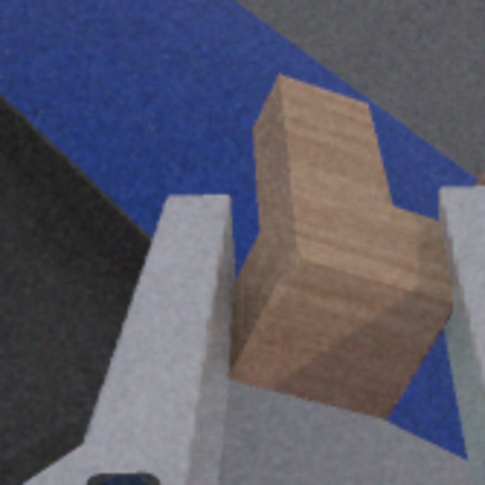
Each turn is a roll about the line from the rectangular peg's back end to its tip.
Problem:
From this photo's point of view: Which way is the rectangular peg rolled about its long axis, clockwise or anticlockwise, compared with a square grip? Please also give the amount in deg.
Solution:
26° clockwise
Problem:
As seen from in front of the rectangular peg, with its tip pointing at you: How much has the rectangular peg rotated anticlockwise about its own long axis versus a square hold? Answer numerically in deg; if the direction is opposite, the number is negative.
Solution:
26
